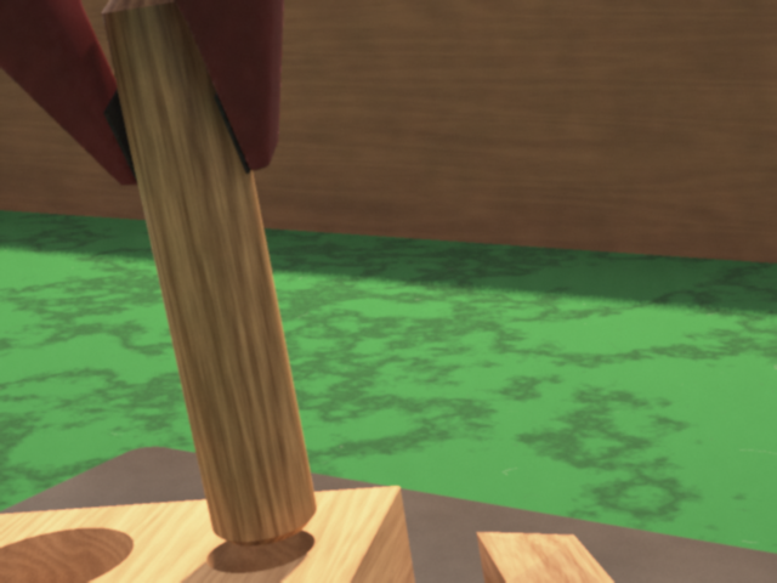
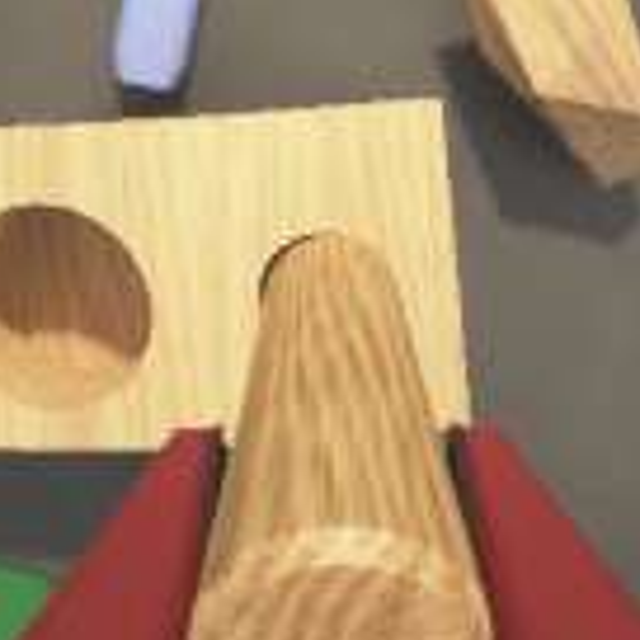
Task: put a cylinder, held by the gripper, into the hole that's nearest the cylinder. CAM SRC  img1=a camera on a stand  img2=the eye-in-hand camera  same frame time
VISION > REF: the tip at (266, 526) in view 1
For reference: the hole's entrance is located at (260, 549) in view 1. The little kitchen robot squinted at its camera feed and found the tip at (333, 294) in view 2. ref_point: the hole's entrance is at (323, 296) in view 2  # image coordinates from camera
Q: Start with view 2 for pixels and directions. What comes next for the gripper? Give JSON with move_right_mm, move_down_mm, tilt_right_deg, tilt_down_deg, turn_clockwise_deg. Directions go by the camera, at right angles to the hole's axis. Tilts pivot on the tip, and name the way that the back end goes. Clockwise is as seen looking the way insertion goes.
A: {"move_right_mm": -1.5, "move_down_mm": 1.2, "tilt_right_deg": 0, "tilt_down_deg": -4, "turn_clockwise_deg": 0}
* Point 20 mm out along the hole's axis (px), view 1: (243, 454)
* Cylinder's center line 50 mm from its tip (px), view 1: (217, 286)
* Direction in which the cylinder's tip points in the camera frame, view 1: [0.16, 0.95, 0.25]
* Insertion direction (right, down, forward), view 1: [0.15, 0.97, 0.19]
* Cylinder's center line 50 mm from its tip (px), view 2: (335, 400)
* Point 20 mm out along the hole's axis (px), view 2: (322, 322)
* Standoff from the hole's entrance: 4.5 mm
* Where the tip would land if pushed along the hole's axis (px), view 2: (333, 289)
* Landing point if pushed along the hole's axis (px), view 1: (270, 547)
